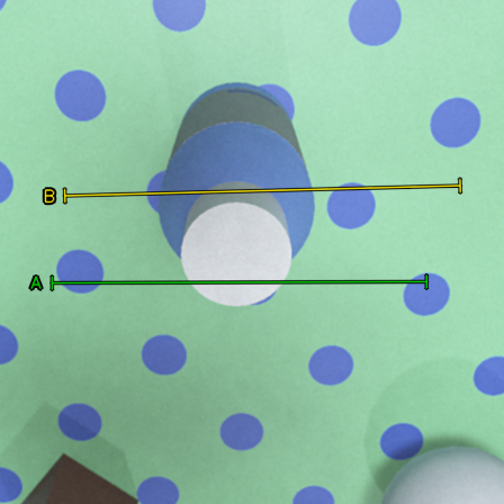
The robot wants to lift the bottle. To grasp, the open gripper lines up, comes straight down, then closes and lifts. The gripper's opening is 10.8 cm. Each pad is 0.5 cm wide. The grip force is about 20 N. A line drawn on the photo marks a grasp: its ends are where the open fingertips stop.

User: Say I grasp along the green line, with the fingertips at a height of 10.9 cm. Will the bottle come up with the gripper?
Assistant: No.
